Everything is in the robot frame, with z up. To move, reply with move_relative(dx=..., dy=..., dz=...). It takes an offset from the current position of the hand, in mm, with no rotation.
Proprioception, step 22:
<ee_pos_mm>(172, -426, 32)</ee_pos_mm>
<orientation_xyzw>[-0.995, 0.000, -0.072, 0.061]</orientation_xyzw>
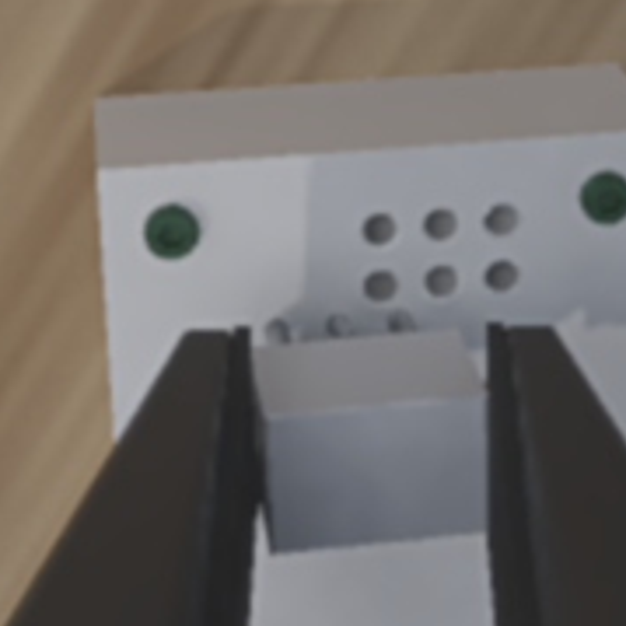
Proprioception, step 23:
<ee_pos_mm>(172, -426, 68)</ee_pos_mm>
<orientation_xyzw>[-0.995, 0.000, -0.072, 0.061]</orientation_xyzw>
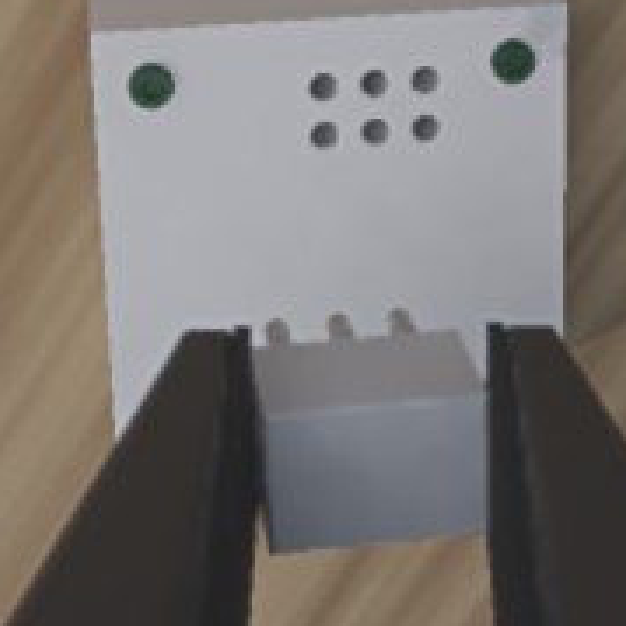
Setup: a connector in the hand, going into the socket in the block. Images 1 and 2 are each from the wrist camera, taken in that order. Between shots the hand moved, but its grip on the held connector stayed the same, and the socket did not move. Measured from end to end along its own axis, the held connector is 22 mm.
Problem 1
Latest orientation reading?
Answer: [-0.995, 0.000, -0.072, 0.061]

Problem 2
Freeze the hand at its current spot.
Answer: move_relative(dx=0, dy=0, dz=0)
